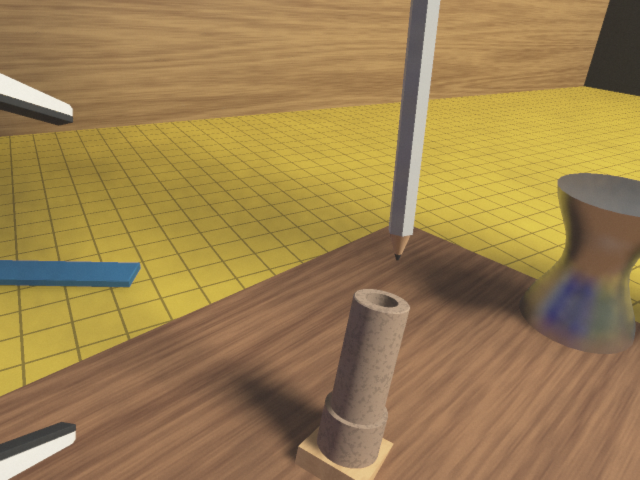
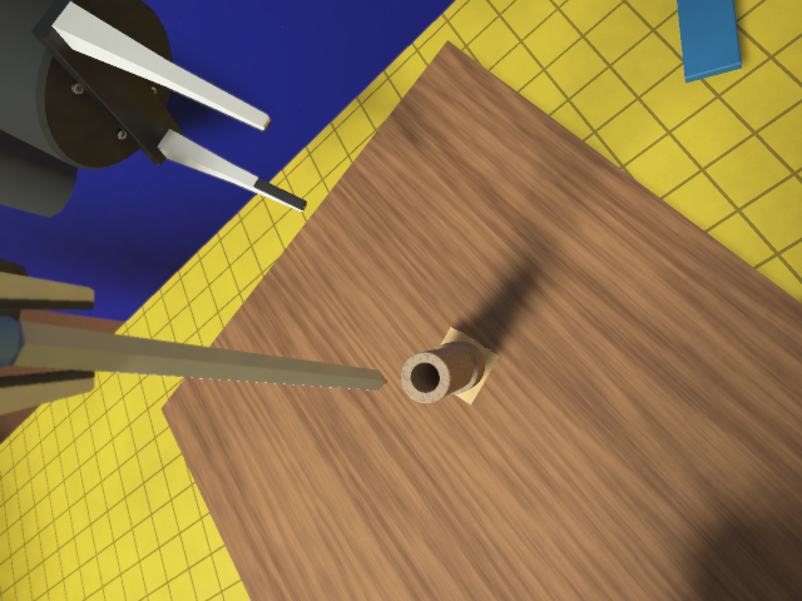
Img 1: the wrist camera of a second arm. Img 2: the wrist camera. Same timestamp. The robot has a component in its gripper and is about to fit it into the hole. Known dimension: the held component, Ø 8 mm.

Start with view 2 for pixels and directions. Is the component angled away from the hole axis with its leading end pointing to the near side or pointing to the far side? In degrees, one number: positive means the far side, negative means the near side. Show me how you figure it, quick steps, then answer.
Leading end at [386, 381]
50 mm back along its center line: [308, 373]
If it were straight, that would be at [324, 399]
The difference has a component of 8.7 px to the far side
At about 3.16 px/mm, that's 8.7 / 3.16 = 2.8 mm
Its tail end leans asin(2.8 / 50) = 3° that way, so its leading end points to the near side
Answer: -3

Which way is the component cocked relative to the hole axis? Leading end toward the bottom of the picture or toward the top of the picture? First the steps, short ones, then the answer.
Leading end at [386, 381]
50 mm back along its center line: [308, 373]
If it were straight, that would be at [324, 399]
The difference has a component of 29.8 px toward the top of the picture
At about 3.53 px/mm, that's 29.8 / 3.53 = 8.4 mm
Its tail end leans asin(8.4 / 50) = 10° that way, so its leading end points toward the bottom of the picture
Answer: down

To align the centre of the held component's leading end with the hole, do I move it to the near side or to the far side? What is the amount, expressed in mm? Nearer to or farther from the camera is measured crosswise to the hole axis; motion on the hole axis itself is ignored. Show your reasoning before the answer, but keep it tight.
View 2: leading end at [386, 381], hole at [425, 377]
View 1: leading end at [397, 260], hole at [381, 300]
Let g be the gap along the axis, d the offset away from view 2's camera, and s the offset downward in view 2
s ≈ -3.0 mm
In view 2 it looks 13.8 mm out along the axis: 0.3 g + 0.95 d + 0.02 s = 13.8
In view 1 it looks 13.6 mm out along the axis: 0.94 g - 0.3 d + 0.18 s = 13.6
Solving: g = 17.9 mm, d = 8.9 mm
Answer: near side, 8.9 mm
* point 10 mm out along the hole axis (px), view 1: [388, 273]
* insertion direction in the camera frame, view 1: [-0.18, 0.95, 0.26]
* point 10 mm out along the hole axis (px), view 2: [417, 380]
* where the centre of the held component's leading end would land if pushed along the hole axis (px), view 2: [402, 376]
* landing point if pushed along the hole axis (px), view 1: [385, 310]

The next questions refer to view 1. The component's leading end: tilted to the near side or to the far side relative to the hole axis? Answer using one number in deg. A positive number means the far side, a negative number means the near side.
8

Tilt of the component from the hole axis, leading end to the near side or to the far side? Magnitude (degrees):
far side, 8°
